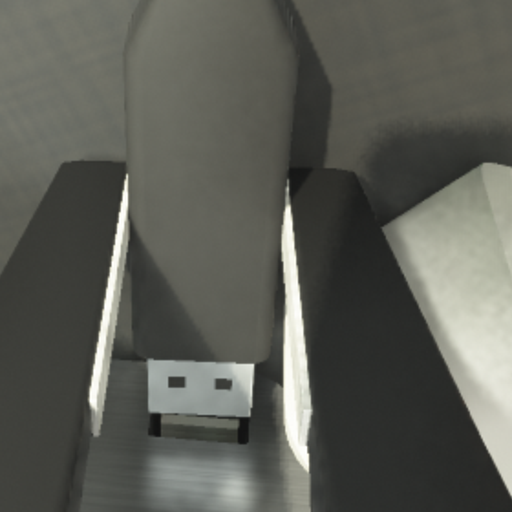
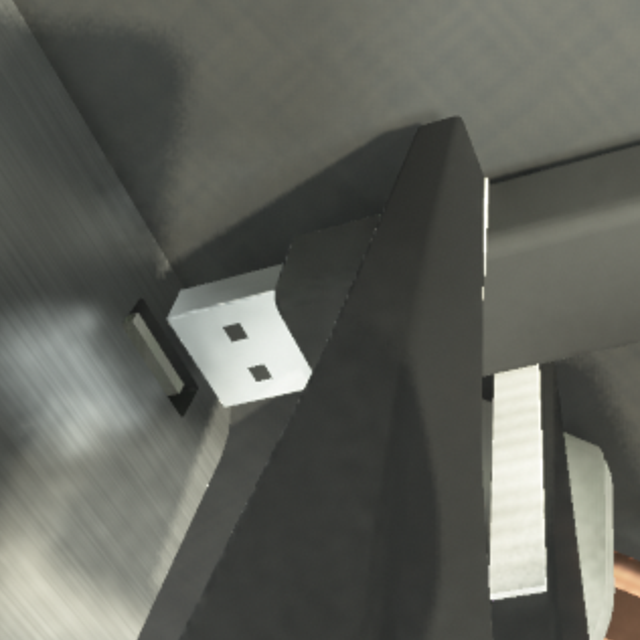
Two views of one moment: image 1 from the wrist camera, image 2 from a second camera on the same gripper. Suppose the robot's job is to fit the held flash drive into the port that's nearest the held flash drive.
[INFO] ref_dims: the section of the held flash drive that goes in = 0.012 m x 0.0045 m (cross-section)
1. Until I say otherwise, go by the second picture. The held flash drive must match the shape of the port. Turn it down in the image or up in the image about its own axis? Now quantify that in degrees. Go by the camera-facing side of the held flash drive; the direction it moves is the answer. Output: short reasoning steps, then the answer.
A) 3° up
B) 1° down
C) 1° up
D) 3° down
Across its tip, its midline runs from [171, 303] to [229, 393]
Matched to the port, that would run from [173, 301] to [228, 395]
So it's rolled about 3° down in the image
=> A

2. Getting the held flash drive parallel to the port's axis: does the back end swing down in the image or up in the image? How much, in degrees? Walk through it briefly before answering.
Tip at [201, 350]
30 mm back along its center line: [494, 279]
If it were straight, that would be at [491, 287]
The difference has a component of 7.1 px up in the image
At about 11.2 px/mm, that's 7.1 / 11.2 = 0.6 mm
Its back end leans asin(0.6 / 30) = 1° that way, so its tip points down in the image
=> 1° down

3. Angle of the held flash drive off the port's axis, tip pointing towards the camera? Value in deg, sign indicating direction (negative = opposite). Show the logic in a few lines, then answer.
Tip at [201, 350]
30 mm back along its center line: [494, 279]
If it were straight, that would be at [491, 287]
The difference has a component of 4.9 px farther from the camera
At about 2.85 px/mm, that's 4.9 / 2.85 = 1.7 mm
Its back end leans asin(1.7 / 30) = 3° that way, so its tip points closer to the camera
=> 3
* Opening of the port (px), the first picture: [199, 423]
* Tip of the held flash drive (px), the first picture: [199, 400]
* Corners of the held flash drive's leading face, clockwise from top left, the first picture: [151, 383], [249, 388], [250, 418], [148, 413]
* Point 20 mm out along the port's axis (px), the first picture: [199, 312]
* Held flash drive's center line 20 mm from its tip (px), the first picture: [203, 275]
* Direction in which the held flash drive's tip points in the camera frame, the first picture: [0.00, 0.83, 0.56]
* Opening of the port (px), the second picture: [162, 358]
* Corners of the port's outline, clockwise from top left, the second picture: [141, 295], [199, 387], [182, 419], [121, 325]
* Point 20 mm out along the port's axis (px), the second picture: [343, 318]
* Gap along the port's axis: 4.5 mm
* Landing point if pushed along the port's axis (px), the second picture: [162, 358]
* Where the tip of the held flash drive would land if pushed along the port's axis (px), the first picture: [199, 423]
